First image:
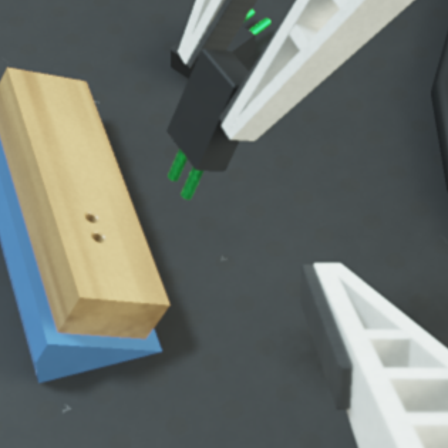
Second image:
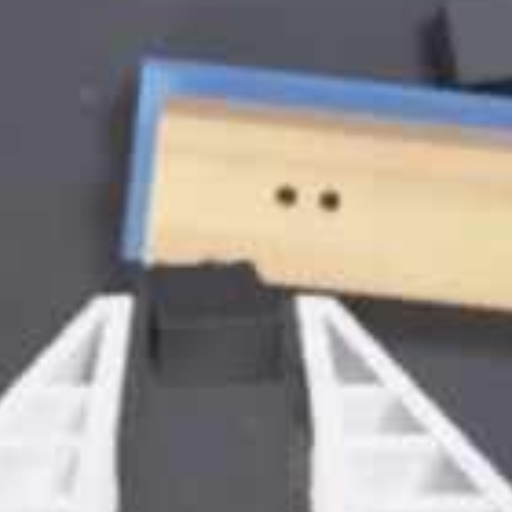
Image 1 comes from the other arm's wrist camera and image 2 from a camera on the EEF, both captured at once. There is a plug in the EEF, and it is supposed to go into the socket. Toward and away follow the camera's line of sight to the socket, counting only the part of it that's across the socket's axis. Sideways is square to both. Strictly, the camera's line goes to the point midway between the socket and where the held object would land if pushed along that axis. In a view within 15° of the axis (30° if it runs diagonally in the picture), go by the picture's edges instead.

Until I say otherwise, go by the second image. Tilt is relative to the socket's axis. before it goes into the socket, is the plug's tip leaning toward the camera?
no
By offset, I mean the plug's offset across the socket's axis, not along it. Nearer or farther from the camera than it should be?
nearer
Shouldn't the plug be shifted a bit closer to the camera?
No
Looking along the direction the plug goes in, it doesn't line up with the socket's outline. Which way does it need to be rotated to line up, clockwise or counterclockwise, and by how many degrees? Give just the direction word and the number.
clockwise 7
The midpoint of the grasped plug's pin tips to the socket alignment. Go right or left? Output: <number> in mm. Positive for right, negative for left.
+13.8
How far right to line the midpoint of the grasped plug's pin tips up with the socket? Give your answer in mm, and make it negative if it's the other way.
+13.8
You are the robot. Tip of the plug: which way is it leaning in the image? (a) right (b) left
b
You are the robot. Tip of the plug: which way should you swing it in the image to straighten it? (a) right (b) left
a
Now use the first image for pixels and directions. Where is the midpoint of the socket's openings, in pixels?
(94, 227)
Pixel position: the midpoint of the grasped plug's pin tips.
(179, 187)
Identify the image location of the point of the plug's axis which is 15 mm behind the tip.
(211, 116)
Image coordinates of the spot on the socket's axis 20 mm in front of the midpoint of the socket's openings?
(140, 153)
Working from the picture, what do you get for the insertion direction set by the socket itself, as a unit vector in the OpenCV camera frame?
[-0.42, 0.71, 0.57]
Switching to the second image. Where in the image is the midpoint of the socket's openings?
(308, 199)
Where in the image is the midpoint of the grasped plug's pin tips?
(184, 268)
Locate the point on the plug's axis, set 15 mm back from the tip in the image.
(205, 316)
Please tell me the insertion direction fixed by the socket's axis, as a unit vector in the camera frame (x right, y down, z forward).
[0.00, -0.28, 0.96]
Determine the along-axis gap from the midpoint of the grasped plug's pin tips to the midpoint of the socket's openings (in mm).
25.7 mm
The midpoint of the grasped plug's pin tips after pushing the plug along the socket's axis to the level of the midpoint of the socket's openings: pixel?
(188, 191)
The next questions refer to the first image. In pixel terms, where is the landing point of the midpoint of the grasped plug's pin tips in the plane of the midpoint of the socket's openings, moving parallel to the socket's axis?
(116, 283)
